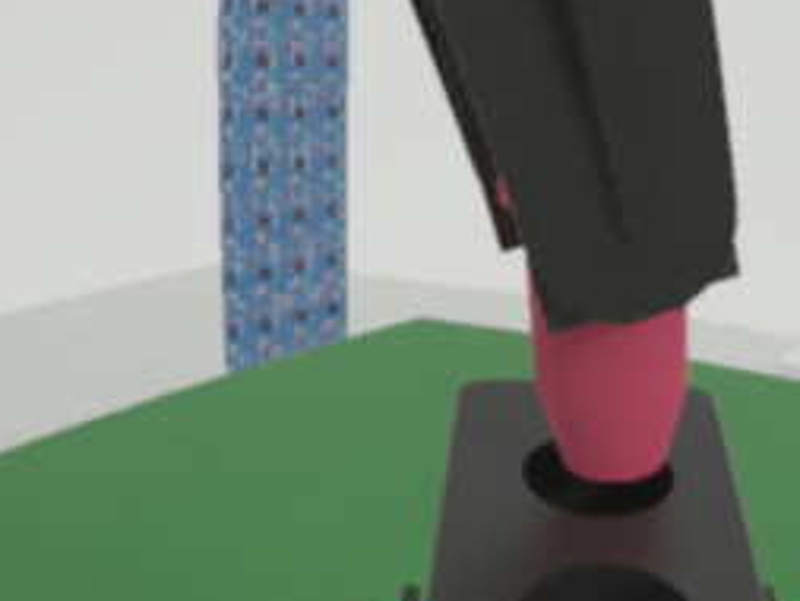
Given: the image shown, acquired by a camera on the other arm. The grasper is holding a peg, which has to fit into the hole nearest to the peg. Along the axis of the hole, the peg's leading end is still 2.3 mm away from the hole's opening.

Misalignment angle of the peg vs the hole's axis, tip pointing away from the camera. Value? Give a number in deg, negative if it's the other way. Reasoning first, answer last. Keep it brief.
Tip at (614, 456)
10 mm back along its center line: (611, 388)
If it were straight, that would be at (619, 391)
The difference has a component of 2.3 px away from the camera
At about 3.66 px/mm, that's 2.3 / 3.66 = 0.6 mm
Its tail end leans asin(0.6 / 10) = 3° that way, so its tip points towards the camera
Final answer: -3
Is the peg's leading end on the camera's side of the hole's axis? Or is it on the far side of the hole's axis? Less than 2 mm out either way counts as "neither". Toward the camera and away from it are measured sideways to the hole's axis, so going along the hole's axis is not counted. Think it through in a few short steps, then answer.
Tip at (614, 456), hole at (598, 472)
Gap along the axis ≈ 2.3 mm
Pushed straight in, it lands at (613, 471)
Its miss has a component of 2.7 px away from the camera
Scale that way ≈ 4.0 px/mm
Offset = 2.7 / 4.0 = 0.7 mm
Final answer: neither
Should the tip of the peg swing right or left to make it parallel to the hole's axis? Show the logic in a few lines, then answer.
Tip at (614, 456)
10 mm back along its center line: (611, 388)
If it were straight, that would be at (619, 391)
The difference has a component of 7.7 px left
At about 7.74 px/mm, that's 7.7 / 7.74 = 1.0 mm
Its tail end leans asin(1.0 / 10) = 6° that way, so its tip points right
Final answer: left
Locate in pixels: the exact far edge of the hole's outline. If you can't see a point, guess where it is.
(601, 433)
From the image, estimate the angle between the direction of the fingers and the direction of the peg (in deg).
12 degrees
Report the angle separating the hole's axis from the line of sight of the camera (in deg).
57 degrees
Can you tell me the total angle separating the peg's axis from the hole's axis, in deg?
7 degrees
